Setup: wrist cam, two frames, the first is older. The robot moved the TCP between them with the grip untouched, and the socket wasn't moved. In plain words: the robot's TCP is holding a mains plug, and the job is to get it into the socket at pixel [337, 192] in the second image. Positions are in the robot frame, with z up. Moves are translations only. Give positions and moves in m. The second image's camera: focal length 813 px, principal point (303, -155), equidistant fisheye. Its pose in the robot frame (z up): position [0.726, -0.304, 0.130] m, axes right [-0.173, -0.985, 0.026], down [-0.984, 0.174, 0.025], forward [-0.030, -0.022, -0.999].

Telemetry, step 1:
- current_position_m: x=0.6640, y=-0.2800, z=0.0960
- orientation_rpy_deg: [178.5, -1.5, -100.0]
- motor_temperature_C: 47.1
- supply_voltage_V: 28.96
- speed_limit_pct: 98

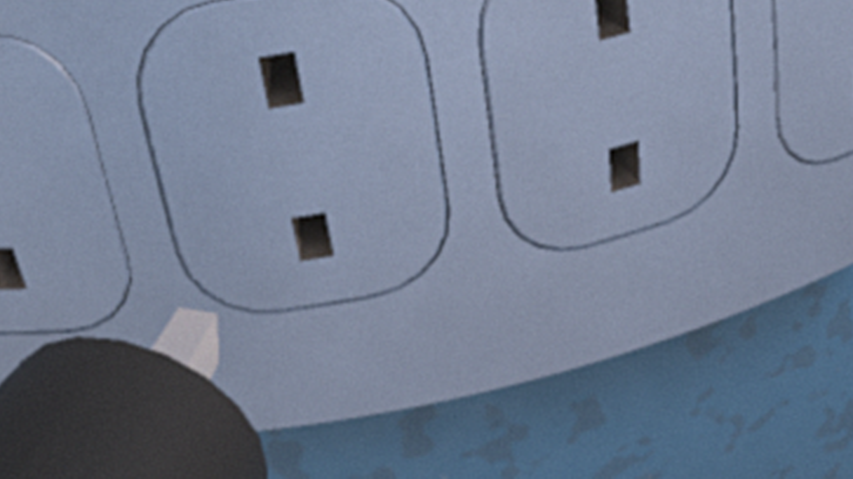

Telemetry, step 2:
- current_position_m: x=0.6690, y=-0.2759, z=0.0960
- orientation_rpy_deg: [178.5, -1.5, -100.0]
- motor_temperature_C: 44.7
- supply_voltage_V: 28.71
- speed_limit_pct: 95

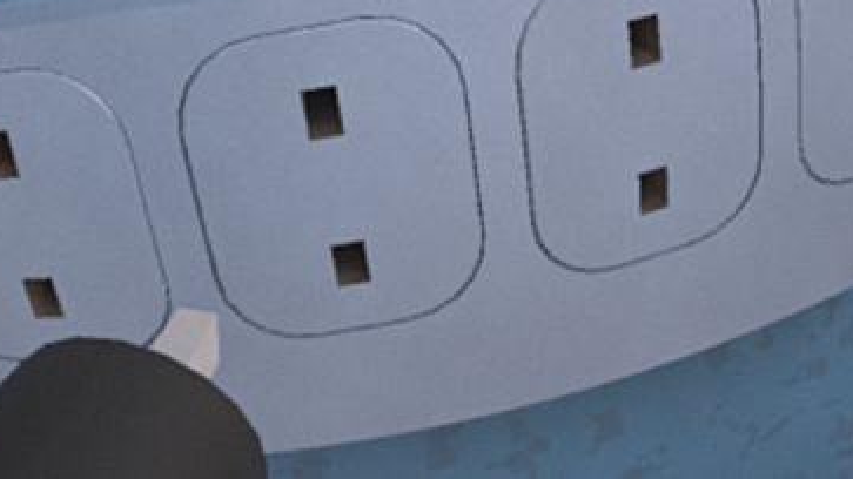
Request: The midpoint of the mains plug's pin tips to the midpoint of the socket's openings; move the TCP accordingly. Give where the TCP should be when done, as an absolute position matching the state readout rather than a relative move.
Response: x=0.6831, y=-0.2940, z=0.0733
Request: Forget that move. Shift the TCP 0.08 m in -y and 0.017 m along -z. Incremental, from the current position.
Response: x=0.0000, y=-0.0800, z=-0.0170
